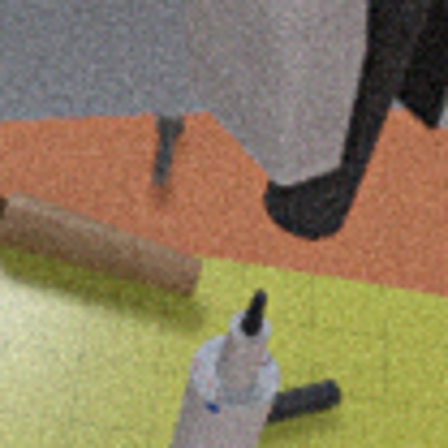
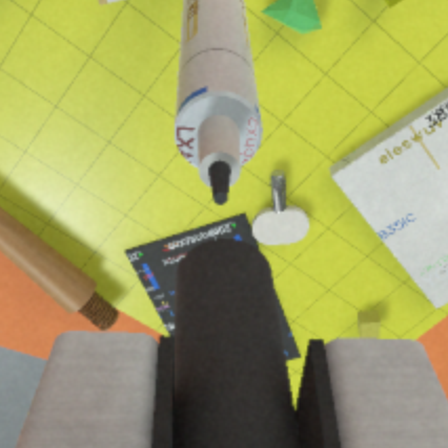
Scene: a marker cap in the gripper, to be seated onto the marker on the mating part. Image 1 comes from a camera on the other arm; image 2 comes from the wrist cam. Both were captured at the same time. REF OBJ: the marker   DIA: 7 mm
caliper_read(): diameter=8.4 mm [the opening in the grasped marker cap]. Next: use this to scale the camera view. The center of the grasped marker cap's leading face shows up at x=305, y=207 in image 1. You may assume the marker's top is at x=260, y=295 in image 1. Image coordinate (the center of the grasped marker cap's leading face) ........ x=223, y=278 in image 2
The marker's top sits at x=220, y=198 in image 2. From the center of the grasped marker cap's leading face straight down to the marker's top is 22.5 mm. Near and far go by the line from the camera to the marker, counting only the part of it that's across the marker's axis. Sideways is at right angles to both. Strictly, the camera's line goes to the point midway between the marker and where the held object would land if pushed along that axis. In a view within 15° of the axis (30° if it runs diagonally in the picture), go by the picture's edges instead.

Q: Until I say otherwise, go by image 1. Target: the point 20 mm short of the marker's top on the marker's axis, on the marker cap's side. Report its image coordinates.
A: x=289, y=206
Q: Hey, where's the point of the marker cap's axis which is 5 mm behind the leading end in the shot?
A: x=313, y=182
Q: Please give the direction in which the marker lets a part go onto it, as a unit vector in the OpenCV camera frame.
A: [-0.04, 0.51, 0.86]
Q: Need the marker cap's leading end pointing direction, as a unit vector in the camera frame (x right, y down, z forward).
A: [-0.04, 0.47, 0.88]
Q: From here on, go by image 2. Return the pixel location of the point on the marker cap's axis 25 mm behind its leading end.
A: x=235, y=438
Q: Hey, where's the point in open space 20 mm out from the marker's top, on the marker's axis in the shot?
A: x=223, y=283
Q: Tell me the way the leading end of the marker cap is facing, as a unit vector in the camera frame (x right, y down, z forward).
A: [-0.02, -0.62, 0.79]
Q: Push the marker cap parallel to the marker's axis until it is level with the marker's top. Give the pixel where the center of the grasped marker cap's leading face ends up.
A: x=220, y=182
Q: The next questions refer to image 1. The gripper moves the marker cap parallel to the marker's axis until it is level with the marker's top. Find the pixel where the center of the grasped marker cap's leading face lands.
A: x=271, y=307
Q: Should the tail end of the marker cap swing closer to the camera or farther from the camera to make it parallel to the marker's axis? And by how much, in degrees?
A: farther, 2°
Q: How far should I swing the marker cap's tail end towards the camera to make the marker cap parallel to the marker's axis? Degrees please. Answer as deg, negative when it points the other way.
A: -2
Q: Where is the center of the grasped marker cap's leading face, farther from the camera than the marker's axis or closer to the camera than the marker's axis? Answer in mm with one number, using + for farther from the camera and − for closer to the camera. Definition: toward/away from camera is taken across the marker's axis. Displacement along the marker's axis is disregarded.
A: -1.6
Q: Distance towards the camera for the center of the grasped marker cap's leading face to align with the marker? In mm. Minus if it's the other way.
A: -1.6
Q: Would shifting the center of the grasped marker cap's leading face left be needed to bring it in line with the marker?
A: yes
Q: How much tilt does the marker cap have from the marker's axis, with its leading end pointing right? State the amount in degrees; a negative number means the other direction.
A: -1
